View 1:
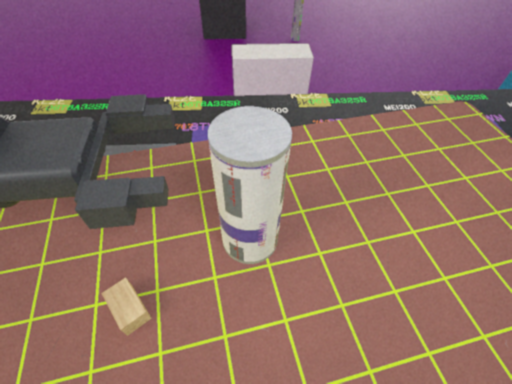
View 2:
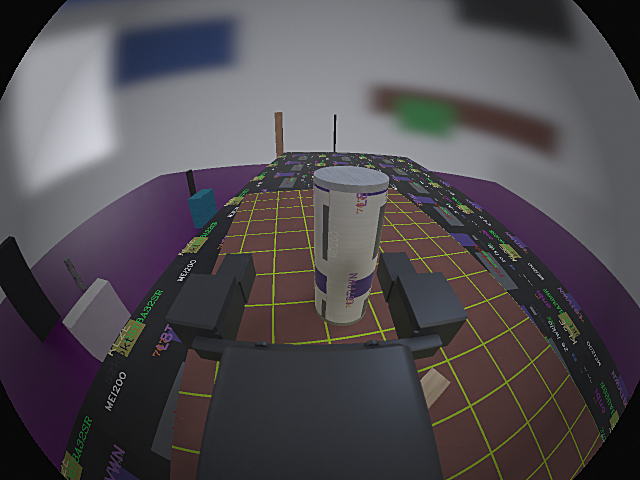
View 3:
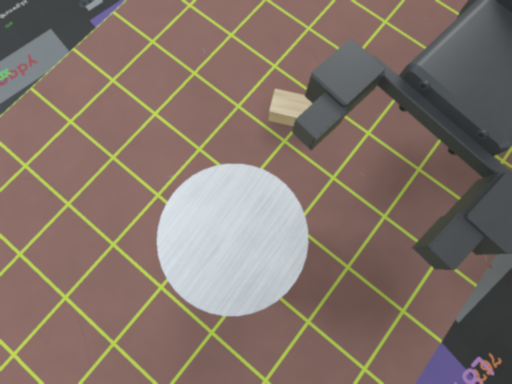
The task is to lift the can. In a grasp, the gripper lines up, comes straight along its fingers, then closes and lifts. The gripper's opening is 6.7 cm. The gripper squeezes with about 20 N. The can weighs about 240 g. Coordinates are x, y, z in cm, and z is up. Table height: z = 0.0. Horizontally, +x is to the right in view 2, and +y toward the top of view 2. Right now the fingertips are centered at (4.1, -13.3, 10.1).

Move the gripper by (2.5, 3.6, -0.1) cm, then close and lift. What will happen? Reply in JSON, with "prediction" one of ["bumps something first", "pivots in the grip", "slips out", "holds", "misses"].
{"prediction": "slips out"}
